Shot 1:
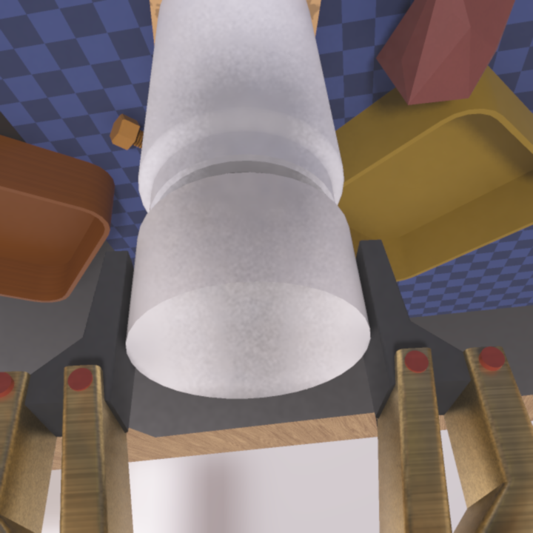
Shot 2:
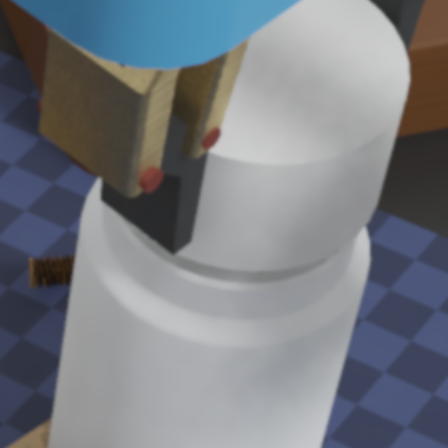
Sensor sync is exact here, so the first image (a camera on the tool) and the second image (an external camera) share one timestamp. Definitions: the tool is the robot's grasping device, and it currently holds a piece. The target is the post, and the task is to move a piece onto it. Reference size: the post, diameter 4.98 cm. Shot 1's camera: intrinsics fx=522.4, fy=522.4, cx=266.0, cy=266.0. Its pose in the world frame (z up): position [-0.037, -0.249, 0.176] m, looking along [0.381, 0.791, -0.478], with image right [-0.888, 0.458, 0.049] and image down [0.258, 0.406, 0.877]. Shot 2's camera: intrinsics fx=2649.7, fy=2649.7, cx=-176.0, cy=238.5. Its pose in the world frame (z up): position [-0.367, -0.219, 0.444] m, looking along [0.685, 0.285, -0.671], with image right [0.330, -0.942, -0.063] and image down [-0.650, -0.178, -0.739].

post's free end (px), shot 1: [244, 228]
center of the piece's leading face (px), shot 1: [245, 249]
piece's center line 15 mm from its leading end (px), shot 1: [247, 297]
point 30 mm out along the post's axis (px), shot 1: [248, 326]
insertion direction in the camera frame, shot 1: [-0.06, -0.80, 0.60]
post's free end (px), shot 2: [234, 190]
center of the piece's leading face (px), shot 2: [238, 165]
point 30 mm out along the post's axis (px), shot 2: [257, 81]
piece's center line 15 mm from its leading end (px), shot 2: [250, 111]
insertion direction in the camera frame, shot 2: [-0.02, 0.66, 0.75]
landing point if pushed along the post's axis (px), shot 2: [233, 189]
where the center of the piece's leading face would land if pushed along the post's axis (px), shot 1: [244, 229]
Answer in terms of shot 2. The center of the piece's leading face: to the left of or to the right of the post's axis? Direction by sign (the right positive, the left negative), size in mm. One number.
-0.2
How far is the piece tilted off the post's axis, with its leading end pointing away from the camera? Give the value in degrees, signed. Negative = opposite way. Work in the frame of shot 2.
0
